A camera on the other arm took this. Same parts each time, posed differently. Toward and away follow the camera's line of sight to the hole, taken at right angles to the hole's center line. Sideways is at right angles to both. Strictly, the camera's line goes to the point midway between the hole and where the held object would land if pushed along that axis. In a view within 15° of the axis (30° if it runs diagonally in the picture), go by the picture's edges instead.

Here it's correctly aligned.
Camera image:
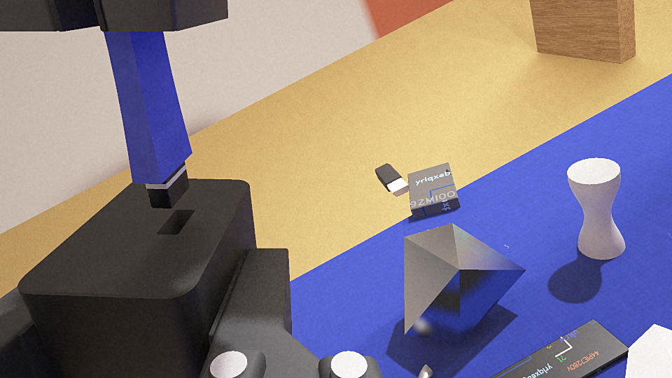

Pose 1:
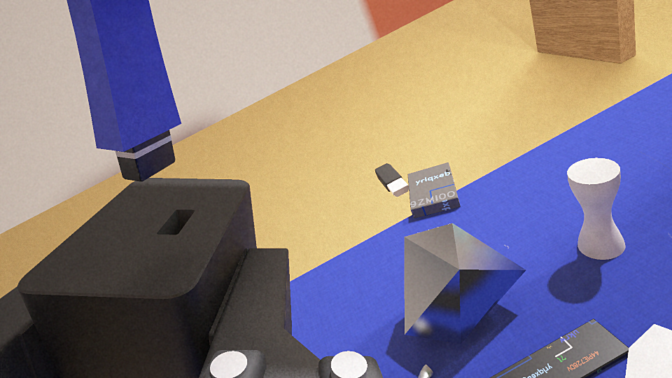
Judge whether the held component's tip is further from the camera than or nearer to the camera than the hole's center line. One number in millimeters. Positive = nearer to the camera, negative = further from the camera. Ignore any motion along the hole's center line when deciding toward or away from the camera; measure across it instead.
3.8
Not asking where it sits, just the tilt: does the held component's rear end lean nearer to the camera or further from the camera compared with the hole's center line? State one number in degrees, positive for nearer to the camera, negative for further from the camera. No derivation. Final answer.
0.0
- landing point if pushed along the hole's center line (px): (166, 234)

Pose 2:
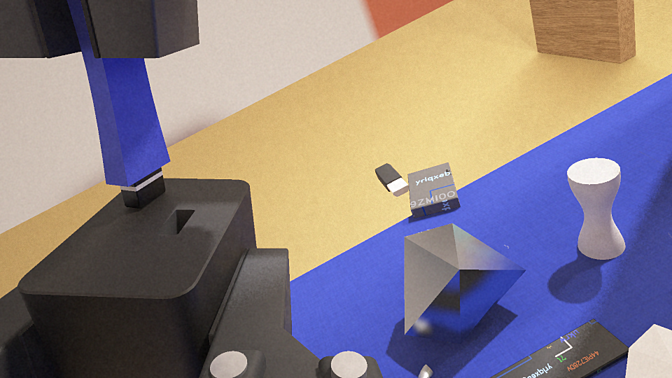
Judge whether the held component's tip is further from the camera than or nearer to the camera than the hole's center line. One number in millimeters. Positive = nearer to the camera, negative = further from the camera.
-11.5
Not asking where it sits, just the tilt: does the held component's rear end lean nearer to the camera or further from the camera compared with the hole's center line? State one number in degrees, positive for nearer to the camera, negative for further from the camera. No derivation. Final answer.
-1.3
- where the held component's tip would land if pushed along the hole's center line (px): (146, 200)

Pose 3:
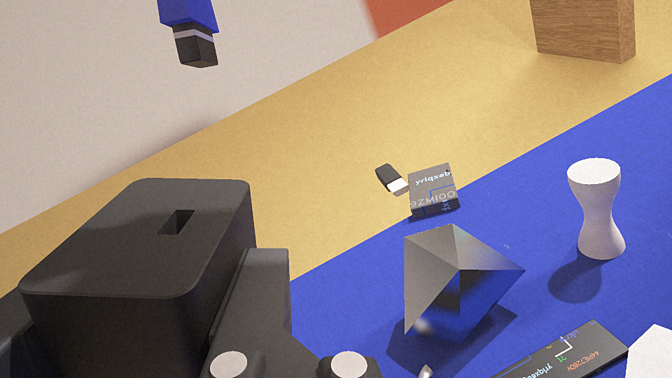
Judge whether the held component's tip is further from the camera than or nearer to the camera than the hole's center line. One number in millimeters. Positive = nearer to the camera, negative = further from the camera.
-4.1
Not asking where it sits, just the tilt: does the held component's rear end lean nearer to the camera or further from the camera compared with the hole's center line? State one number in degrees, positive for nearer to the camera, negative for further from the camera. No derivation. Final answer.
-18.0
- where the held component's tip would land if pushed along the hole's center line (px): (221, 202)

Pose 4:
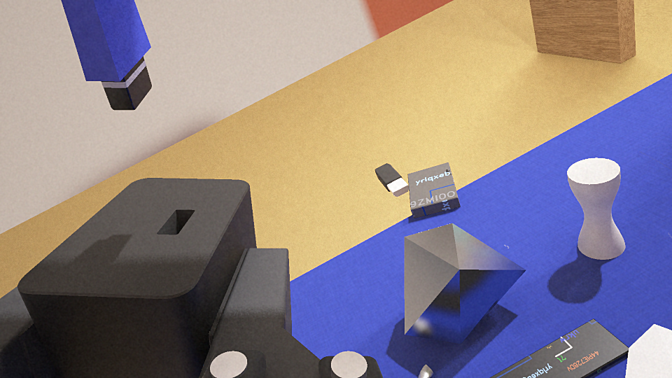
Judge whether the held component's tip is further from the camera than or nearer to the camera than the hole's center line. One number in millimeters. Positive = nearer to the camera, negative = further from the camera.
-2.7
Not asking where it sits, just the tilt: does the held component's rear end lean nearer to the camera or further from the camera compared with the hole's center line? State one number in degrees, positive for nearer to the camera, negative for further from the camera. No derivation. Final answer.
12.2
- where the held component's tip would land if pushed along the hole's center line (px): (161, 217)

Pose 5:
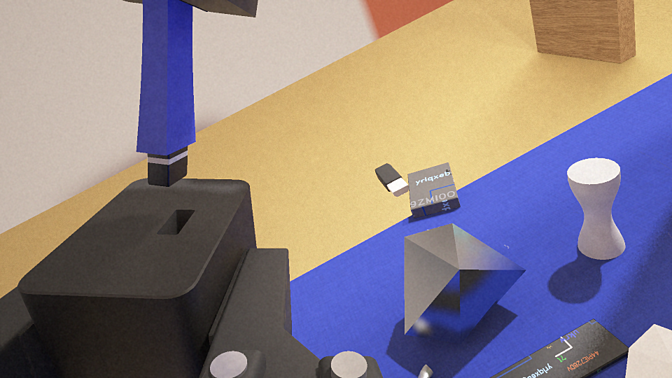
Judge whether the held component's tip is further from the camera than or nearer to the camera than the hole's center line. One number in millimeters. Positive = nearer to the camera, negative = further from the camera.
0.0
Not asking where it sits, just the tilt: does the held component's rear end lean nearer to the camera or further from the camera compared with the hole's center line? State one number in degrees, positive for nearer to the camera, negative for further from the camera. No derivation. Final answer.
-7.0
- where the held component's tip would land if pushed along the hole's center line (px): (177, 221)

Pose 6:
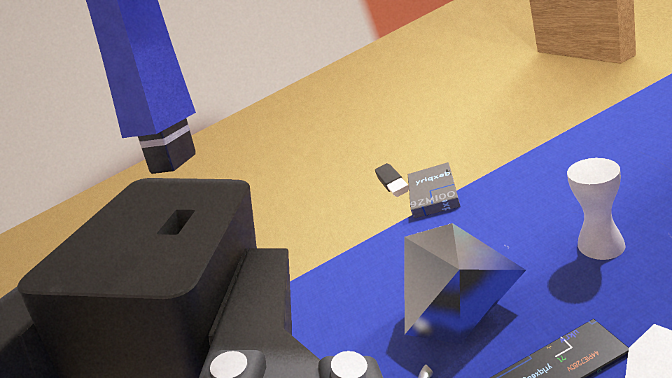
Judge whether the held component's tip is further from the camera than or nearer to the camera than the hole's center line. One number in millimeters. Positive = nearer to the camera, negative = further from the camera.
10.2
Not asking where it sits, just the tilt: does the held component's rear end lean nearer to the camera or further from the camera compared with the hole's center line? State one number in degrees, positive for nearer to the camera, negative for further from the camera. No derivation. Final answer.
-7.9
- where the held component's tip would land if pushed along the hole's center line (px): (192, 249)

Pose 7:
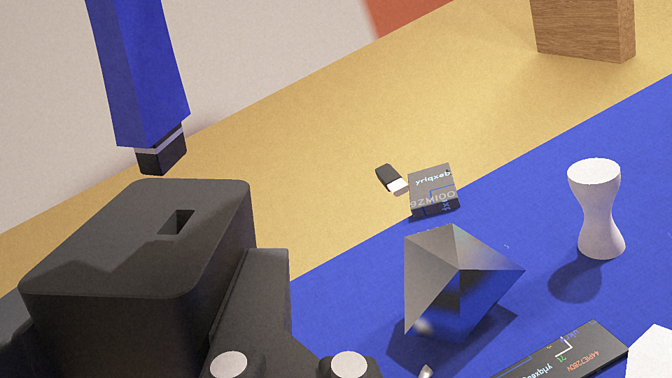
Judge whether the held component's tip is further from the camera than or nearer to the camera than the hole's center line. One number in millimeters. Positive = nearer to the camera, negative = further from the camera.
4.9
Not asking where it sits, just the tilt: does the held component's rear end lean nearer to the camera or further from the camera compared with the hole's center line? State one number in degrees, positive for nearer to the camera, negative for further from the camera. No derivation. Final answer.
5.1
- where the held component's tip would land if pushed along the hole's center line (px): (180, 234)
